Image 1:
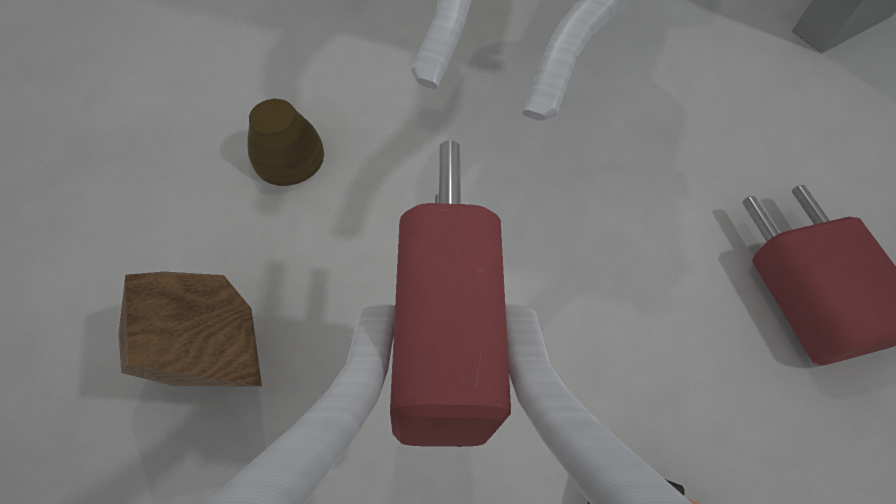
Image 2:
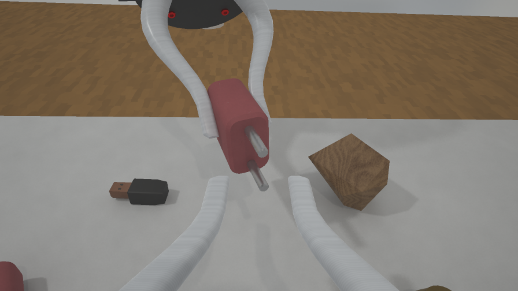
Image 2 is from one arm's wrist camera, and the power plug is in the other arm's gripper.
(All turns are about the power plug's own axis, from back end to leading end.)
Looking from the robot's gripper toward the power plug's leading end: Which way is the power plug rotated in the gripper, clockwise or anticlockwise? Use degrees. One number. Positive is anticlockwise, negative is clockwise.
-4
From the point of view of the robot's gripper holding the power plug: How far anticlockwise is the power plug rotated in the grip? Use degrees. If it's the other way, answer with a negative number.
-4
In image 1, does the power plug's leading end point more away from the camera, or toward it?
Away
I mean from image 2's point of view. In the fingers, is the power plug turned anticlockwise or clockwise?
Anticlockwise
